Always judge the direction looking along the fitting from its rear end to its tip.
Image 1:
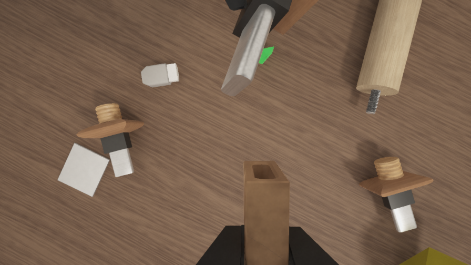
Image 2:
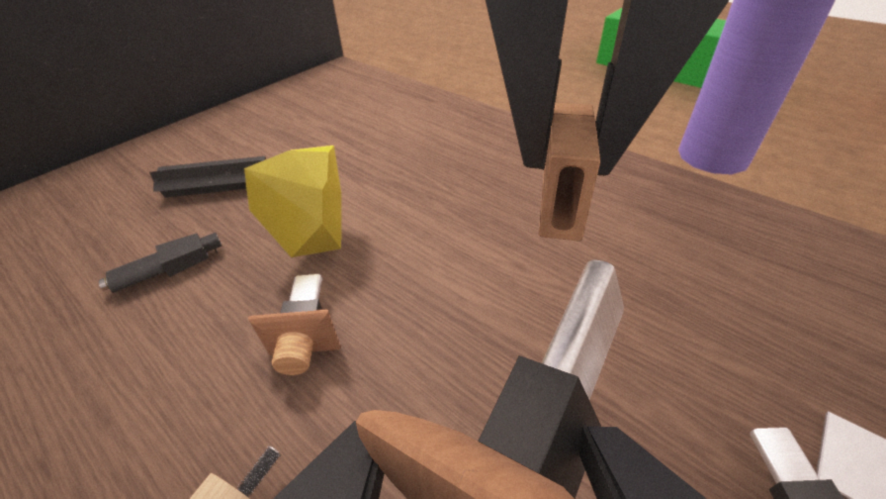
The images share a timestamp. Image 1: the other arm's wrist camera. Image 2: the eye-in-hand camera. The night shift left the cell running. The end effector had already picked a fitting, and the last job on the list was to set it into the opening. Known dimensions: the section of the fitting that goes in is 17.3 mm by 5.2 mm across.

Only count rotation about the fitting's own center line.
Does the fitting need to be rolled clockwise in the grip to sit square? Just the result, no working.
yes
